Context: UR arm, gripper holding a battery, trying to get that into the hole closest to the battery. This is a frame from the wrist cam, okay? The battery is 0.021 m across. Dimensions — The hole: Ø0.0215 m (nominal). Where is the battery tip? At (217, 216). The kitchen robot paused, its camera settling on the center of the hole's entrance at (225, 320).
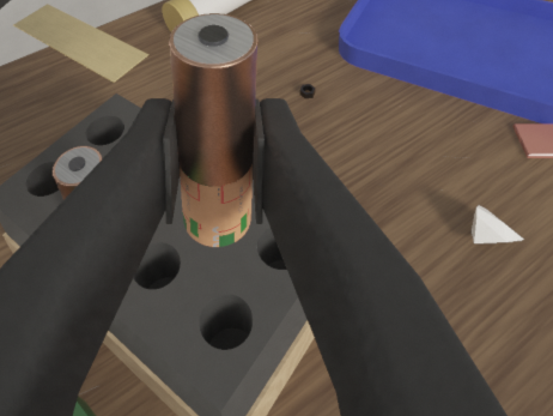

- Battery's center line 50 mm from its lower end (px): (214, 99)
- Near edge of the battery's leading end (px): (222, 247)
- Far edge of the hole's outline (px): (221, 294)
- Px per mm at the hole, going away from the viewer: 2.6
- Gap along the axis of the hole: 76 mm
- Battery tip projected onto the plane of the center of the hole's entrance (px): (234, 329)

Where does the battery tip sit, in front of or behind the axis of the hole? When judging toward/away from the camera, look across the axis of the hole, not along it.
In front

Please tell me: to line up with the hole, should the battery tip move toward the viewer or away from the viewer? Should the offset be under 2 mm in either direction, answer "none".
Away

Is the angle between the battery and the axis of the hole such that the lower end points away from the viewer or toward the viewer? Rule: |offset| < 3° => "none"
none

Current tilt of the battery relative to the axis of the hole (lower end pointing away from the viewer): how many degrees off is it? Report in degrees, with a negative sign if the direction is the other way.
0

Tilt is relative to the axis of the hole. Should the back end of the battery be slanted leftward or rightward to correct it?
It should be slanted leftward.

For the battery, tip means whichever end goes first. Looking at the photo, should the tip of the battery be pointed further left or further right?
It should be pointed further right.

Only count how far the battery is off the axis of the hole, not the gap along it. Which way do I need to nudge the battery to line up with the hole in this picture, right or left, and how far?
Left, 3 mm

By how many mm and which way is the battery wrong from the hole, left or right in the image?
3 mm right
